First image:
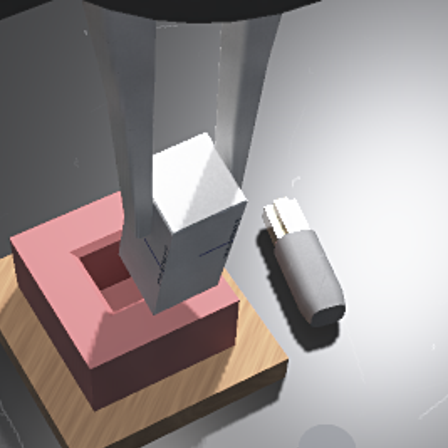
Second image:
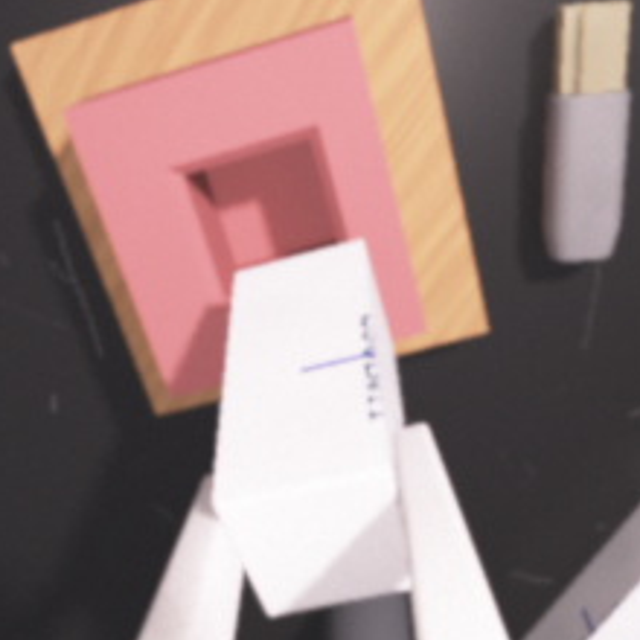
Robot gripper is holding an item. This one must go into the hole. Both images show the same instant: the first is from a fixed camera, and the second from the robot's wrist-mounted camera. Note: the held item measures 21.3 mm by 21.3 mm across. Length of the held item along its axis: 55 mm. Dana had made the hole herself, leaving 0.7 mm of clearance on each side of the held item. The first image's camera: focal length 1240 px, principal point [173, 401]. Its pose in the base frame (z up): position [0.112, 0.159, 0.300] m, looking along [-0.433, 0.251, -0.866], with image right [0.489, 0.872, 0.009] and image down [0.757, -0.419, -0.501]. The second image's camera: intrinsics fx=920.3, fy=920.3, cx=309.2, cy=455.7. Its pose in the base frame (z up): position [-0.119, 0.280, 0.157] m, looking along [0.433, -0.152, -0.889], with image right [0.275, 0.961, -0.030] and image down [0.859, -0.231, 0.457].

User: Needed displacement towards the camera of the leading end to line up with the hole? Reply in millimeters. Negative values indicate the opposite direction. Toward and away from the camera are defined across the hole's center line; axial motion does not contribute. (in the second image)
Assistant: 9.9
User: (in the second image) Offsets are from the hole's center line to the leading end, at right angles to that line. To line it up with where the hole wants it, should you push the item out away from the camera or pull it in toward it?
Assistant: Pull in
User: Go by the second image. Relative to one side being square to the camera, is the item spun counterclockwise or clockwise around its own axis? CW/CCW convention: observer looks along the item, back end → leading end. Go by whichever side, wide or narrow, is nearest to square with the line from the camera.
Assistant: Counterclockwise
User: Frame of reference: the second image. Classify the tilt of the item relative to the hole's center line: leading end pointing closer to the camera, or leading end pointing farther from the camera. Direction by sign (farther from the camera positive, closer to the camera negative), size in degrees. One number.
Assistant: -13
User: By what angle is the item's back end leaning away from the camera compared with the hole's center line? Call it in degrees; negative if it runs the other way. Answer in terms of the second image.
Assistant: 13
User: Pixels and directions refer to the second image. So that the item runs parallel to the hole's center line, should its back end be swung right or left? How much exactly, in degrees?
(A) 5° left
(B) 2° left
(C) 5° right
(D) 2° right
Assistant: A
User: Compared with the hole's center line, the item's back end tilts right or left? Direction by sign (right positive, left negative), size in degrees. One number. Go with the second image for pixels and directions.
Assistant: 5
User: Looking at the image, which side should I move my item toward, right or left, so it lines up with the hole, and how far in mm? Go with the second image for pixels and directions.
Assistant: Left, 11.3 mm
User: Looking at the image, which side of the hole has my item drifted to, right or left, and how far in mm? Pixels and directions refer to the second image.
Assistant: Right, 11.3 mm
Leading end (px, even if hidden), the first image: [168, 270]
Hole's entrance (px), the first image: [129, 266]
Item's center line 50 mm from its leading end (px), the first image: [187, 192]
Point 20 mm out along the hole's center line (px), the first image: [127, 224]
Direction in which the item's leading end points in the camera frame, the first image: [-0.10, 0.29, 0.95]
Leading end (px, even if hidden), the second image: [316, 309]
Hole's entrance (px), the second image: [264, 224]
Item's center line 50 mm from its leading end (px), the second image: [322, 519]
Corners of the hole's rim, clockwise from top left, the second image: [181, 177], [309, 139], [345, 269], [223, 302]
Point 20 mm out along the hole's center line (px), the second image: [255, 254]
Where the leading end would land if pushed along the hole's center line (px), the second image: [317, 290]
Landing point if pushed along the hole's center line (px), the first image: [167, 291]
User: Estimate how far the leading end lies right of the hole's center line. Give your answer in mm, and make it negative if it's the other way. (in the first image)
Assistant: 11.5
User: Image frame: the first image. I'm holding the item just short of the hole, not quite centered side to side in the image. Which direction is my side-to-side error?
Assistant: Rightward.
